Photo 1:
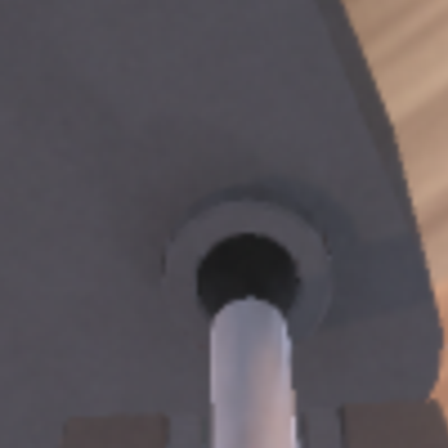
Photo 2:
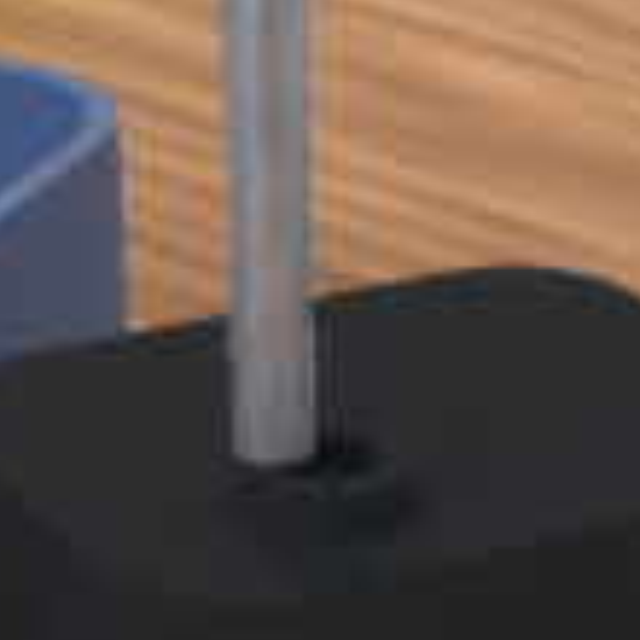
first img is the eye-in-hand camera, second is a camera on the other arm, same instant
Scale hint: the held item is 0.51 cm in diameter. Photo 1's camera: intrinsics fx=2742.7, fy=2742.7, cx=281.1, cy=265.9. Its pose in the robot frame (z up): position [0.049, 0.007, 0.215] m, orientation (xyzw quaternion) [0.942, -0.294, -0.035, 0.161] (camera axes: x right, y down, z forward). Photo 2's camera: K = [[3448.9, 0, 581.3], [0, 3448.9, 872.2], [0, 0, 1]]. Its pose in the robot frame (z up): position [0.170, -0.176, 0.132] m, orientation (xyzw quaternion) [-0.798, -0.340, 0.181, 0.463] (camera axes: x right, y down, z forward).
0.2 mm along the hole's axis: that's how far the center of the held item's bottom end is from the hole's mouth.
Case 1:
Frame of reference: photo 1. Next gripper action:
Move the held item 3.4 mm nearer to the camera. Then guide it straight in.
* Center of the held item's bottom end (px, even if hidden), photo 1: (249, 332)
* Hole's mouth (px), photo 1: (247, 283)
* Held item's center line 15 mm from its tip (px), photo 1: (253, 417)
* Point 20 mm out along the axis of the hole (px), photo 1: (253, 395)
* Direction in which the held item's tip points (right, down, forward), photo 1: [-0.03, -0.32, 0.95]
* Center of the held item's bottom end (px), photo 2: (274, 454)
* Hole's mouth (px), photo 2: (327, 453)
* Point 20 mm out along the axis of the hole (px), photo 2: (323, 146)
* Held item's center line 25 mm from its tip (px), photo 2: (265, 64)
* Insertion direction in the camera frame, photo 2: [-0.03, 0.86, 0.51]
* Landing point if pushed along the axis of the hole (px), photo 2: (274, 456)
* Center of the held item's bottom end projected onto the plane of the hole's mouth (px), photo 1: (249, 331)
